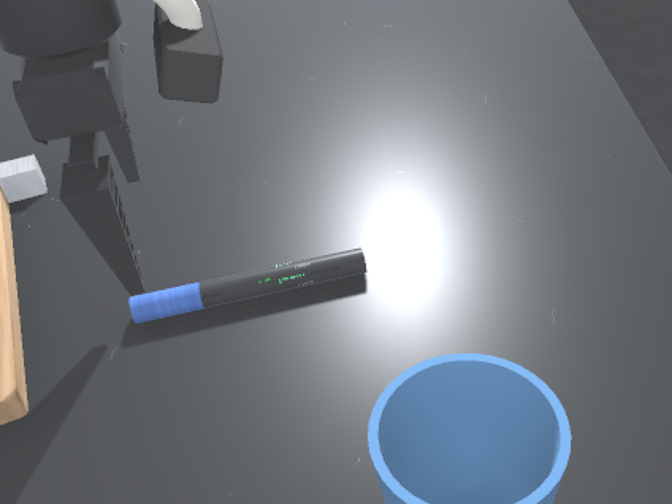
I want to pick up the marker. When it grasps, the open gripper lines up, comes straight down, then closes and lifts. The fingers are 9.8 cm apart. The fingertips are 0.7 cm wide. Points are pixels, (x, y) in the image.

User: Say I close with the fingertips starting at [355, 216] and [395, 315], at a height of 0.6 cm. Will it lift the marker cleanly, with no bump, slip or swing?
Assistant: No
